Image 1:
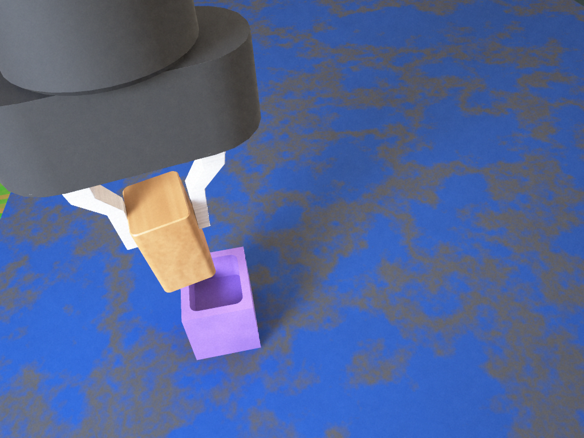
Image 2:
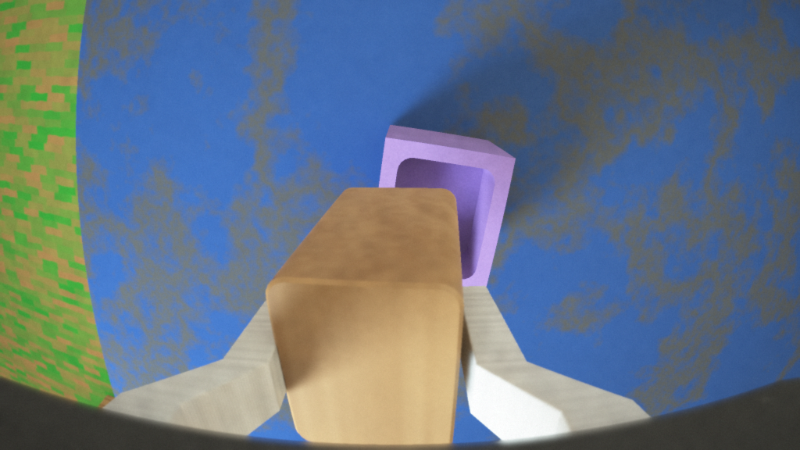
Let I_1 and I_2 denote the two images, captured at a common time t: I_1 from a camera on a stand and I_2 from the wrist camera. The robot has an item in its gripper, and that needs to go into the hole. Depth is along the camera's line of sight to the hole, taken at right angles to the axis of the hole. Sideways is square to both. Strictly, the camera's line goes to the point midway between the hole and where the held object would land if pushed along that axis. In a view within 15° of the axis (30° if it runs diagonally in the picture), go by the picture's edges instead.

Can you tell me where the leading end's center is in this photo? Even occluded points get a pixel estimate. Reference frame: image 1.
[184, 260]

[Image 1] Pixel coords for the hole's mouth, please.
[214, 281]

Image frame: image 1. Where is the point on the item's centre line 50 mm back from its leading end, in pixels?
[155, 201]

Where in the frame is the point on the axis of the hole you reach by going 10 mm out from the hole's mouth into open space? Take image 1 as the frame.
[211, 271]

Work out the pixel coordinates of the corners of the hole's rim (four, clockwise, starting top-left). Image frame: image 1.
[187, 262], [236, 253], [243, 302], [190, 312]

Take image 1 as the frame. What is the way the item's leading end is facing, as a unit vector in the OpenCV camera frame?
[0.14, 0.66, 0.74]

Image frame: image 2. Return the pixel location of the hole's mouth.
[438, 221]

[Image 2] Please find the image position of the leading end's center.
[398, 254]

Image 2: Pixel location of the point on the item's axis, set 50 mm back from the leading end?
[366, 379]

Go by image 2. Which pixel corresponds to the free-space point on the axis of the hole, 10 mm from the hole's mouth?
[441, 232]

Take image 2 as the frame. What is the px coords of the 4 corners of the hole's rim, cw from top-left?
[399, 155], [497, 171], [473, 280], [382, 269]

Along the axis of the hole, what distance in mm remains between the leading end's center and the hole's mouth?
26.9 mm

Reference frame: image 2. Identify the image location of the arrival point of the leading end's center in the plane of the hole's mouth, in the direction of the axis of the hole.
[399, 223]

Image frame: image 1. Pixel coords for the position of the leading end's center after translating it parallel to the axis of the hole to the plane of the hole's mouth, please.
[194, 288]

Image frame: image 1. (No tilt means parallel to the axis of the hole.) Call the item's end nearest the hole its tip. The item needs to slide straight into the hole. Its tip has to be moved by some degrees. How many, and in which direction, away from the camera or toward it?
2 degrees, toward the camera.

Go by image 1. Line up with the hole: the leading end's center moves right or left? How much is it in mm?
right, 13.1 mm

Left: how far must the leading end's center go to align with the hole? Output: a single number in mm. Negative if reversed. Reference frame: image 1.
-13.1

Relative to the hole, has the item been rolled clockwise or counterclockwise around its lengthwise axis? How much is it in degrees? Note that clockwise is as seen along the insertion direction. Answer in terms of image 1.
counterclockwise, 9°

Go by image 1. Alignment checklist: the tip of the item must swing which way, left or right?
left
